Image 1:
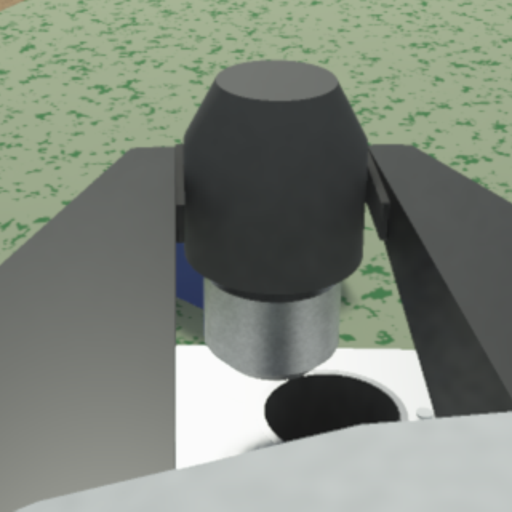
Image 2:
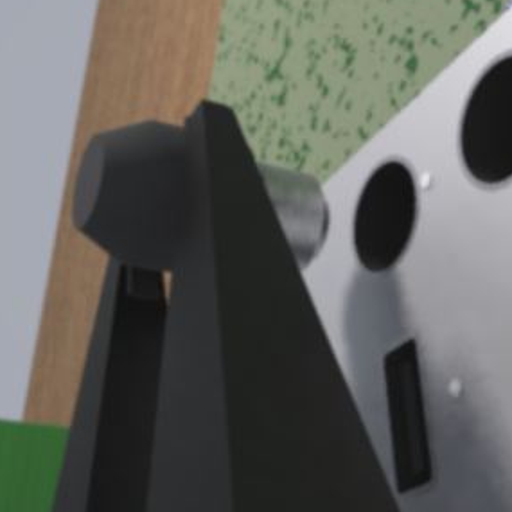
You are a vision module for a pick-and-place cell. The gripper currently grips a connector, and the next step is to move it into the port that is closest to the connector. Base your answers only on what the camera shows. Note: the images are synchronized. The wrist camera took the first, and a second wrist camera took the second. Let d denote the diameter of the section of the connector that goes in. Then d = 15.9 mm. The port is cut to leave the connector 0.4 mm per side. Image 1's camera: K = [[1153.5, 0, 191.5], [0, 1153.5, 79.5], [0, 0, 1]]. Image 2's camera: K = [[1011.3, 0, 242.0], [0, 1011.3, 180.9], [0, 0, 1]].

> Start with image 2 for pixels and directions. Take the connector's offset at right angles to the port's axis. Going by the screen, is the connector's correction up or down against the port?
The correction is up on the screen.

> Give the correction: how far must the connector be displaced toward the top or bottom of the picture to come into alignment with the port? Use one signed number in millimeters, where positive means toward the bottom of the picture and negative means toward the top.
-4 mm

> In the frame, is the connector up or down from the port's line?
It's down from the line in the frame.

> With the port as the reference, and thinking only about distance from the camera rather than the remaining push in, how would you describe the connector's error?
Further from the camera than the target
